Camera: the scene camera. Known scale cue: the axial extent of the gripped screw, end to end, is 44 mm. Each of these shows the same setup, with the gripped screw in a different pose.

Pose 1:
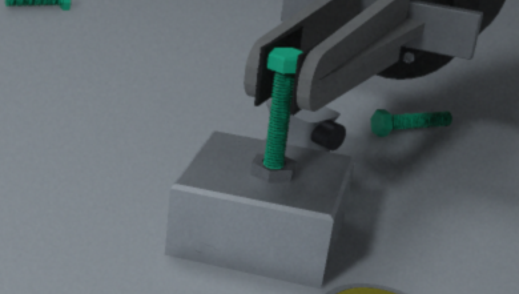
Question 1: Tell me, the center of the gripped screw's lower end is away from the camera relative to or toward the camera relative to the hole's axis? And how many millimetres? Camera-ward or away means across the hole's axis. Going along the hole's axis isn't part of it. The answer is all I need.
Toward, 3.5 mm

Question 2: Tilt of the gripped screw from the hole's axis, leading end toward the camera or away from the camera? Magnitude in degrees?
0°
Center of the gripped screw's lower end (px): [273, 164]
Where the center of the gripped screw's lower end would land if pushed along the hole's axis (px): [273, 165]
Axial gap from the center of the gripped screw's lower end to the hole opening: 0.2 mm

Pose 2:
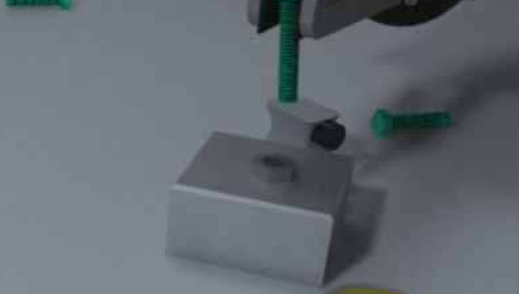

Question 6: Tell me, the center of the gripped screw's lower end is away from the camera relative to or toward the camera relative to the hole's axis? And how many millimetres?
Away, 3.7 mm

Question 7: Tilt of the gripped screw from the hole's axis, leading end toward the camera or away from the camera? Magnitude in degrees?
Toward, 6°
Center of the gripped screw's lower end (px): [287, 101]
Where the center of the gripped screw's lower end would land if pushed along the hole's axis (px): [279, 158]
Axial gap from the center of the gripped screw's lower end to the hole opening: 23.3 mm
